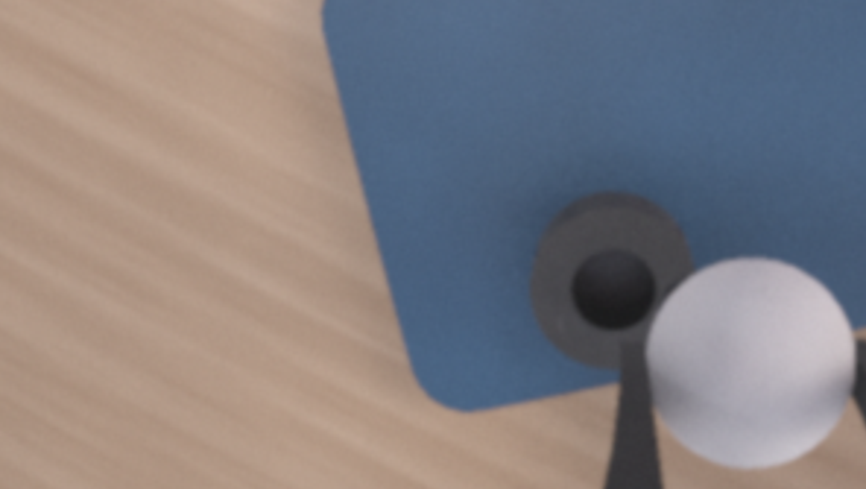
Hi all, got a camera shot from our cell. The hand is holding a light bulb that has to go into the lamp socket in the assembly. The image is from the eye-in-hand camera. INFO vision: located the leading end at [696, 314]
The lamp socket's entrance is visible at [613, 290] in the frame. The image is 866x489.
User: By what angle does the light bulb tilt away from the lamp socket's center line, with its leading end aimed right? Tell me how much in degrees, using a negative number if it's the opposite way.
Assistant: -10
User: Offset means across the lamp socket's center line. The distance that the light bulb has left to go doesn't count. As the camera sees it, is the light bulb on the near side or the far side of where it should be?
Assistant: the far side
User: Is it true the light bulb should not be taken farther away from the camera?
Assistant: Yes
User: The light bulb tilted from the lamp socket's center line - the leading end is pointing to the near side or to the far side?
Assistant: Far side
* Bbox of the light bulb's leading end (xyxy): [656, 274, 736, 354]
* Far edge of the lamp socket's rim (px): [620, 330]
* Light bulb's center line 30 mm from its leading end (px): [758, 370]
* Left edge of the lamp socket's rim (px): [571, 297]
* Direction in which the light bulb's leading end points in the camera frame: [-0.16, -0.11, 0.98]
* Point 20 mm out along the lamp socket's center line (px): [615, 331]
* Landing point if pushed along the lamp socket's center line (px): [689, 290]
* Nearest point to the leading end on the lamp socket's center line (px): [614, 314]
